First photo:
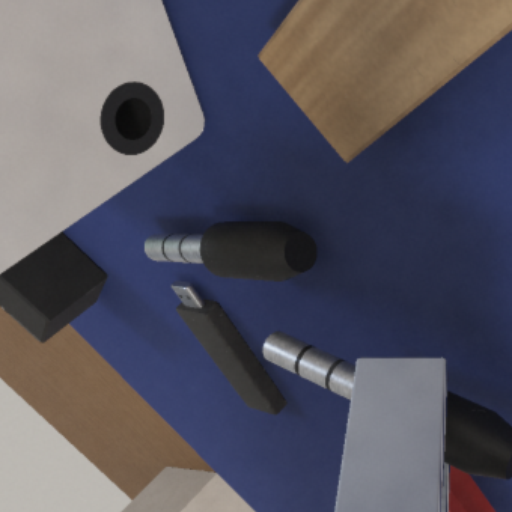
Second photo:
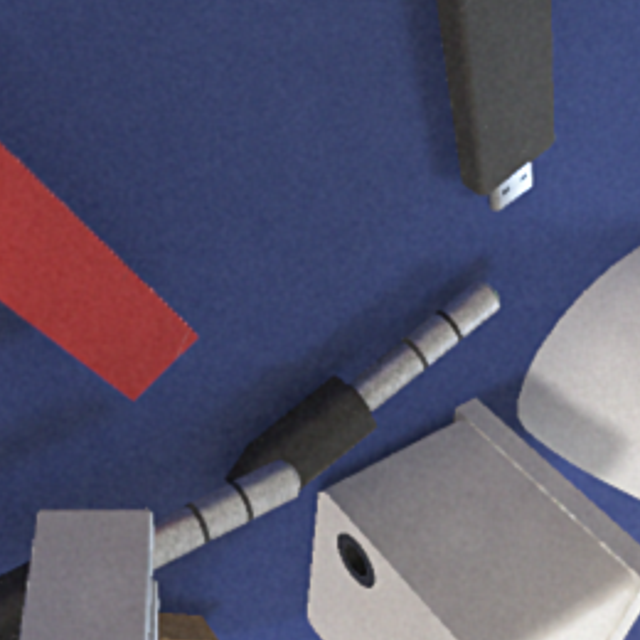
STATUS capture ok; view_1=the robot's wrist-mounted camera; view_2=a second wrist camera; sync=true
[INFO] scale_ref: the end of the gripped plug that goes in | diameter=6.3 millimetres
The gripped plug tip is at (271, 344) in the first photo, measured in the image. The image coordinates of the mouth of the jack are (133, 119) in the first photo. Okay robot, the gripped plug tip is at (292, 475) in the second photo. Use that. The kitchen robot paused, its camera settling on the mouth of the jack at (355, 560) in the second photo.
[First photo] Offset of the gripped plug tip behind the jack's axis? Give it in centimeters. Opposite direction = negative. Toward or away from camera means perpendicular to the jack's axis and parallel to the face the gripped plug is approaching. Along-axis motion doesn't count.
3.40

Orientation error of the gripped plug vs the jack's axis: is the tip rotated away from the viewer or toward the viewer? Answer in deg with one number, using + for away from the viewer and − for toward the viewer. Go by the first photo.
0

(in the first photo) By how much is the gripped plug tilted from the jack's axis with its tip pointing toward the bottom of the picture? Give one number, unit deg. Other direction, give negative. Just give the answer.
1

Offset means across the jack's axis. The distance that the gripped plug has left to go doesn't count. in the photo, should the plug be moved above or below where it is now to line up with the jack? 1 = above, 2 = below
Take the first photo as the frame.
1

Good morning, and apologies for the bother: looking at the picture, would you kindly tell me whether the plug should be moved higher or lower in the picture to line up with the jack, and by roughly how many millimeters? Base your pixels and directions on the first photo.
Higher, by 27.1 mm
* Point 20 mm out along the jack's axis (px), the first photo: (219, 152)
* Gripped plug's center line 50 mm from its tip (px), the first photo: (486, 445)
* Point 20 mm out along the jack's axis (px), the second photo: (271, 607)
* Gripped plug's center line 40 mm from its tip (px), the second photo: (55, 594)
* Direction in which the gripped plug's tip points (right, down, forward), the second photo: [0.86, -0.42, 0.28]
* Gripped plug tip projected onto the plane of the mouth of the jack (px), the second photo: (393, 423)
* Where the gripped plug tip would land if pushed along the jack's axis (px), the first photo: (200, 308)

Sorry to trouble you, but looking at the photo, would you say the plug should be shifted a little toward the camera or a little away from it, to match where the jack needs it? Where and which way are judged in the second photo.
away

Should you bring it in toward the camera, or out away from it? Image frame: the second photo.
Out away from it
